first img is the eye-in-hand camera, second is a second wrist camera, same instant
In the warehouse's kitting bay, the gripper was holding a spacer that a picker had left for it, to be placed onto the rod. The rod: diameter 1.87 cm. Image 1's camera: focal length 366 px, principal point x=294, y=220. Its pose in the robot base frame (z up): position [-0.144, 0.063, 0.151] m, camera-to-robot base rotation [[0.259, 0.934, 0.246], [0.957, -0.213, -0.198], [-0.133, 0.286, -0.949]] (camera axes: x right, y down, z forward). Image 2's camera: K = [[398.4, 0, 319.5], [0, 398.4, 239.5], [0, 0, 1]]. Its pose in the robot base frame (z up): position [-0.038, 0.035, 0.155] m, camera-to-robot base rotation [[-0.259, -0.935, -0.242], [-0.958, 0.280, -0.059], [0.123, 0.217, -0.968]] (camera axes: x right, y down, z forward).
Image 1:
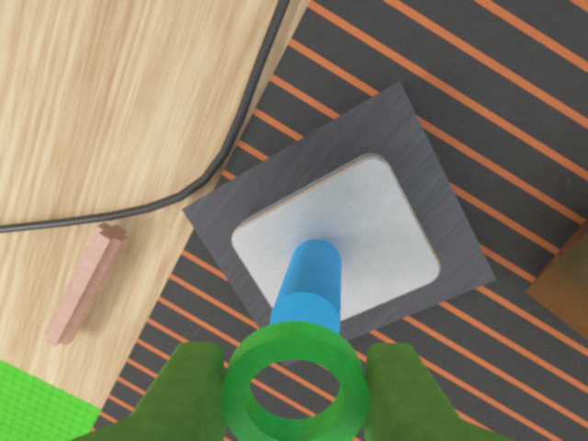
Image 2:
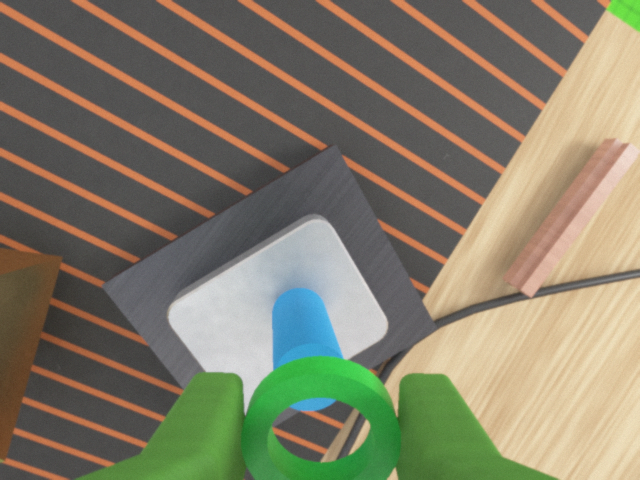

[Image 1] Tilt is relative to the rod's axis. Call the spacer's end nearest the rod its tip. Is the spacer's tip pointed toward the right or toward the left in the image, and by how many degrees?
Toward the left, 6.9°
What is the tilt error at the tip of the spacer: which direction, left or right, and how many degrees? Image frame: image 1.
Left, 6.9°
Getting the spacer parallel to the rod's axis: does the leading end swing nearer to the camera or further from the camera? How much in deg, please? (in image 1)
nearer, 3.2°
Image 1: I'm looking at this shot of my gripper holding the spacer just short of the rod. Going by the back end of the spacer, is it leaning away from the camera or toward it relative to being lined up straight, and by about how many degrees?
Toward the camera, 3.2°
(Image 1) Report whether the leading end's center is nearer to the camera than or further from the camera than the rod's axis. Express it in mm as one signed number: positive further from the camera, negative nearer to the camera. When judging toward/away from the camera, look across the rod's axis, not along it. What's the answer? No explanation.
2.1
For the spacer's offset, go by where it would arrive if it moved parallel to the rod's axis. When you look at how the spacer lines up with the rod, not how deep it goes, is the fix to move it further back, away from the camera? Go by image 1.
No
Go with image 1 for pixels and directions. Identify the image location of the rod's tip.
x=304, y=323
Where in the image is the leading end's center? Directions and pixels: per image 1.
x=294, y=381
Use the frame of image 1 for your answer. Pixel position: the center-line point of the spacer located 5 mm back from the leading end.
x=294, y=398
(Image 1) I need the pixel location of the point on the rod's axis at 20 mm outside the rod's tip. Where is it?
x=294, y=375
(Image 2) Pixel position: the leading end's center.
x=321, y=421
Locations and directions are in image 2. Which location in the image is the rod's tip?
x=310, y=378
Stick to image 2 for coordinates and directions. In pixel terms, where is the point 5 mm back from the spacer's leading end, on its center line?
x=320, y=439
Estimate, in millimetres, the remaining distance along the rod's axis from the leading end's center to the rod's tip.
19.2 mm
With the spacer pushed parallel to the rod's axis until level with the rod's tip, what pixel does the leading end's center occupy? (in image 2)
x=311, y=370
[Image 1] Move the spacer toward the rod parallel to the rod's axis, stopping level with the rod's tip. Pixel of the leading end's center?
x=304, y=330
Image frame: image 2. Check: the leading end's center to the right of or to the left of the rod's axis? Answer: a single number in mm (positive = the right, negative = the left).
0.5
